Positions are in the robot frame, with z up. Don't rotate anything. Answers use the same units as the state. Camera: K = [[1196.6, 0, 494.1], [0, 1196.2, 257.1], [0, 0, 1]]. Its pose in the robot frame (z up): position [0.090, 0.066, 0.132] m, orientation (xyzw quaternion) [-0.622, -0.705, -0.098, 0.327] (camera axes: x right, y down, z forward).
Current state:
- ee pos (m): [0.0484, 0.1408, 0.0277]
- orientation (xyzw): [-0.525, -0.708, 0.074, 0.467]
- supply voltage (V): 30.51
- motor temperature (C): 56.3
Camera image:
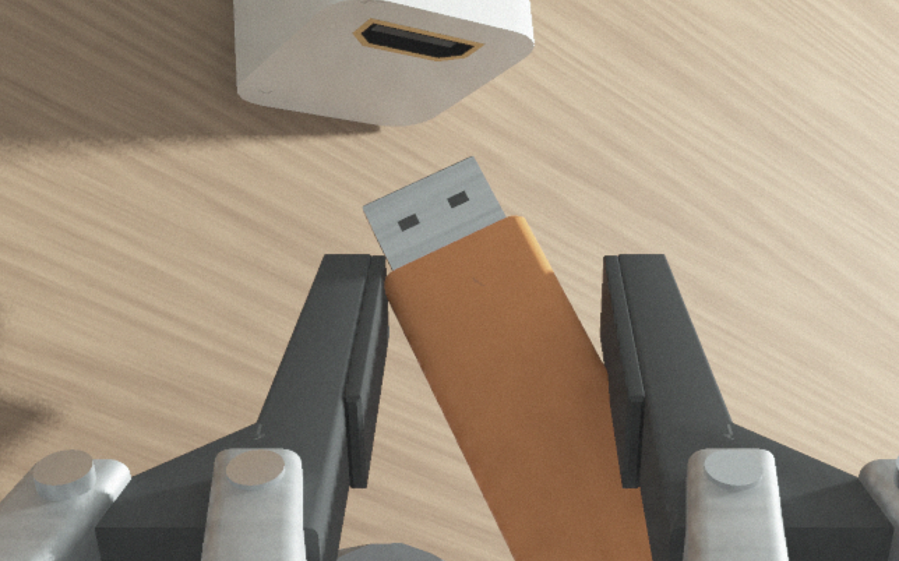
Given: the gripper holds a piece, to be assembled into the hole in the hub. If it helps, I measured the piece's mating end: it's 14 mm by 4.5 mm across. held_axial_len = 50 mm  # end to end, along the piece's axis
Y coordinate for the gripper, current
0.1408 m
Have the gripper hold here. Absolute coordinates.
[0.0484, 0.1408, 0.0277]
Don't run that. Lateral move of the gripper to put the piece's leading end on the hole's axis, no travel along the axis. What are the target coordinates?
[0.0483, 0.1414, 0.0285]
